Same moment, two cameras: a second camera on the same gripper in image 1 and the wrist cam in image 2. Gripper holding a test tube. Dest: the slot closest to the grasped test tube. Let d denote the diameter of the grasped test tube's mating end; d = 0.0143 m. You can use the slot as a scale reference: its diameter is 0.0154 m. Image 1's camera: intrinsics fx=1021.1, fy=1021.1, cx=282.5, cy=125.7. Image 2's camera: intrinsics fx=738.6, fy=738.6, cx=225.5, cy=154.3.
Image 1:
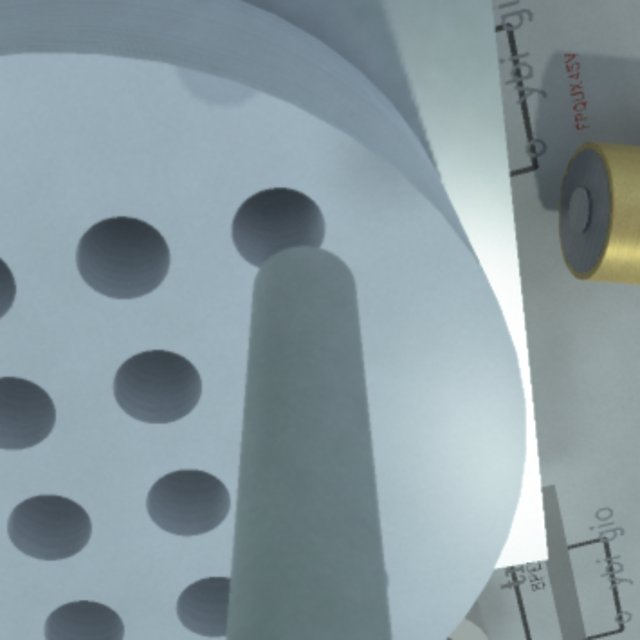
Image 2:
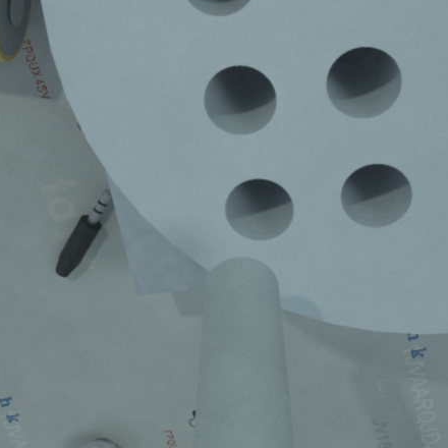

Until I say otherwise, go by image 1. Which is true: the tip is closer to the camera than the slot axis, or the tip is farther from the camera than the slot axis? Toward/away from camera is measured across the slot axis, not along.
closer

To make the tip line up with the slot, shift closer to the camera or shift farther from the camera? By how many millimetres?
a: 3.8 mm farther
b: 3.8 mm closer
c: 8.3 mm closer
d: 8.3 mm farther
a

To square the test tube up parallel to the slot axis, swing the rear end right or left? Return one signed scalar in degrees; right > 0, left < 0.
4

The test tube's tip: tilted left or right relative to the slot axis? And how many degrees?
right, 4°

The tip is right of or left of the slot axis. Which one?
right

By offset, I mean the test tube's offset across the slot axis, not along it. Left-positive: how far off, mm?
-2.7 mm
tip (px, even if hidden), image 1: (304, 288)
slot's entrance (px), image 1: (278, 230)
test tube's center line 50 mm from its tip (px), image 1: (308, 566)
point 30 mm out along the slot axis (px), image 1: (290, 332)
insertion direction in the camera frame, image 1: [-0.06, -0.37, 0.93]
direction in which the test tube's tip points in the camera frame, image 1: [0.01, -0.37, 0.93]
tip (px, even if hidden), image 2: (241, 286)
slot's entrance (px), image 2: (259, 210)
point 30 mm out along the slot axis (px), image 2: (252, 282)
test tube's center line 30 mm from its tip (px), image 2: (243, 390)
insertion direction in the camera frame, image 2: [0.08, -0.38, 0.92]
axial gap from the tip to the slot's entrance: 25.2 mm
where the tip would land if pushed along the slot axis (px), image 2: (248, 225)
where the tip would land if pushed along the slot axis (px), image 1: (292, 207)

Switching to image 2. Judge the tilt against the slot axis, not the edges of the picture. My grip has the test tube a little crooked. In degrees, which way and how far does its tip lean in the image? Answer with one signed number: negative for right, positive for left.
4°

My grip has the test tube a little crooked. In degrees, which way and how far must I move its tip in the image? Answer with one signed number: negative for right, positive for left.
-4°
